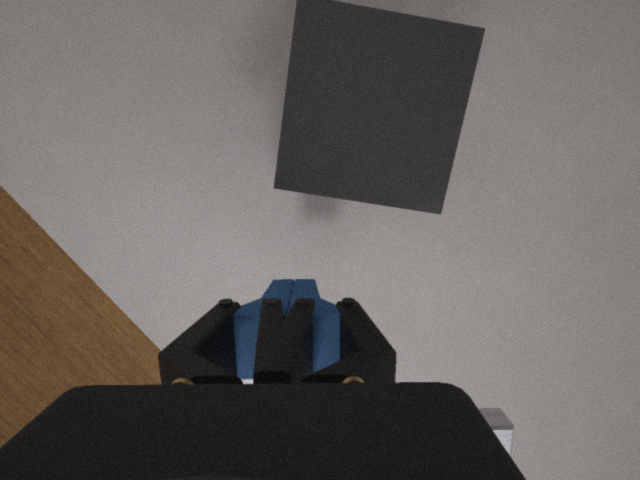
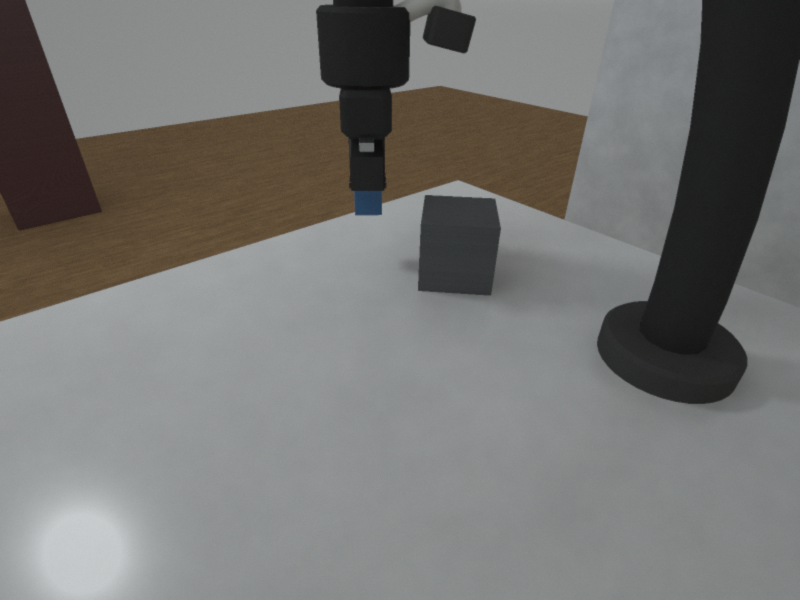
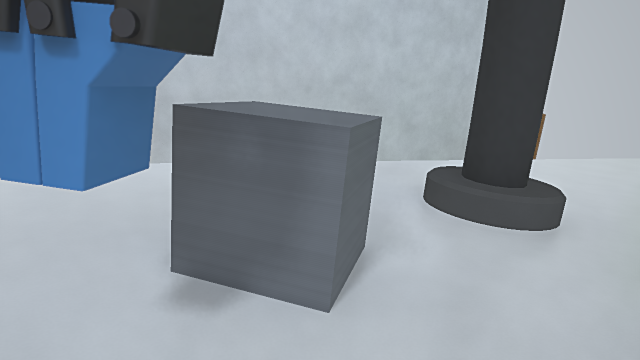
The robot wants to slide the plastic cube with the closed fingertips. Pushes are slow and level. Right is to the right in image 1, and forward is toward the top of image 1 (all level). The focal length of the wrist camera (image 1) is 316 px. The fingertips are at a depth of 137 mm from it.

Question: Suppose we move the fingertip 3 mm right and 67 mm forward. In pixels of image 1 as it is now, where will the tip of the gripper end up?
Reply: [298, 143]

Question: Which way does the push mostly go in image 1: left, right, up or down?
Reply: up

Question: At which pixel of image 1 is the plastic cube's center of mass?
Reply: [361, 125]

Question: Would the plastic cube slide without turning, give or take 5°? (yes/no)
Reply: no

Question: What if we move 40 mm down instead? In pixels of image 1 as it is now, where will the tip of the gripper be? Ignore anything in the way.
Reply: [299, 274]

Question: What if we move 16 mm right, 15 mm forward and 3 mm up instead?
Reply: [332, 272]

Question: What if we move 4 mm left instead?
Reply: [286, 304]

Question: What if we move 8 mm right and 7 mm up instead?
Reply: [313, 311]

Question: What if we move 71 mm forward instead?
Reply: [291, 132]
